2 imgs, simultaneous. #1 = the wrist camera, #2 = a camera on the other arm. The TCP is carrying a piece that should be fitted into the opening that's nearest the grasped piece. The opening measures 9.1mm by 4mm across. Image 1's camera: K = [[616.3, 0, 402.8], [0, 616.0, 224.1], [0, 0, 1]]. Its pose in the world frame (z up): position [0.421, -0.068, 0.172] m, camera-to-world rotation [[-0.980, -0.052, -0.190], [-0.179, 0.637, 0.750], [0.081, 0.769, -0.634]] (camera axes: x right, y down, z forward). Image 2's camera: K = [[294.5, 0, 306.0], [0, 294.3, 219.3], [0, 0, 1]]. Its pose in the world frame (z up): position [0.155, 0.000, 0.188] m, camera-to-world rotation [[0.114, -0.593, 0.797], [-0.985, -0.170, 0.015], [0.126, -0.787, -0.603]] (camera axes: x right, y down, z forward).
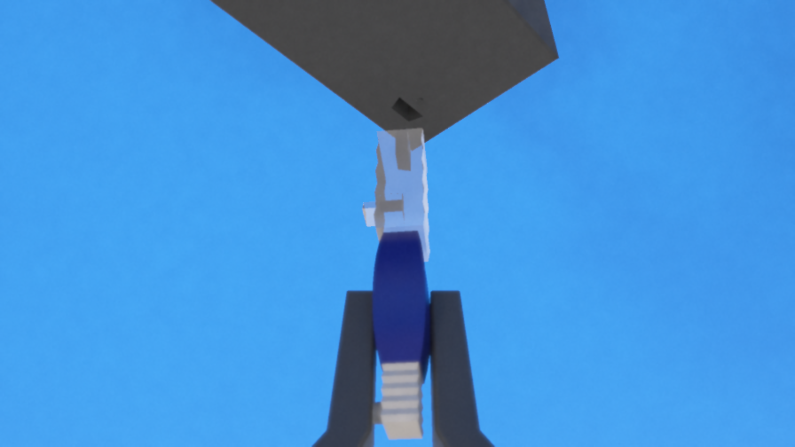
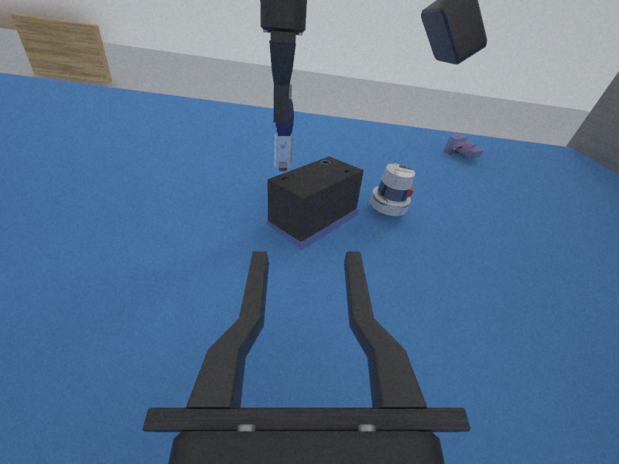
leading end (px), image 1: [402, 135]
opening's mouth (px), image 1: [405, 110]
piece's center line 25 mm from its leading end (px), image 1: [402, 215]
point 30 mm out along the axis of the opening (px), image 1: [408, 204]
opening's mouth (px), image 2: [284, 178]
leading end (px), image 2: [282, 170]
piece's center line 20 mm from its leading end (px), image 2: [283, 149]
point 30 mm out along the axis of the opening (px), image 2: [285, 147]
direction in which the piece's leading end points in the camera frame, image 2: [-0.07, 0.84, 0.54]
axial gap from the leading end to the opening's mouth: 7.0 mm
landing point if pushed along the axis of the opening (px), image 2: [282, 177]
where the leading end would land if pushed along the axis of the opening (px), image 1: [402, 116]
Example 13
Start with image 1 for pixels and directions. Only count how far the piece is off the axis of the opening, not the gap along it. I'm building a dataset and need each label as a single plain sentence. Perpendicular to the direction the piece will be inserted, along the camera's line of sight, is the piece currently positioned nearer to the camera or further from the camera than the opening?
It is positioned further from the camera.
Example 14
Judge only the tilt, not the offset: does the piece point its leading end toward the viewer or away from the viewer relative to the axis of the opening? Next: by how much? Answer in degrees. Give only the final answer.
1° away
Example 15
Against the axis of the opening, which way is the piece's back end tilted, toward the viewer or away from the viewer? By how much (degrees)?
1° toward
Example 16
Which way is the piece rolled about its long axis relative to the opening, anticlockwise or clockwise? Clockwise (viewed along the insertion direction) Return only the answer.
clockwise
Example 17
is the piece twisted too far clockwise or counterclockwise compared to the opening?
clockwise
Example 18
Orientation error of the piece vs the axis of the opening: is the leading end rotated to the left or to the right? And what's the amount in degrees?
1° right
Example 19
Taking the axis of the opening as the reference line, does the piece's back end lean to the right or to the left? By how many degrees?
1° left
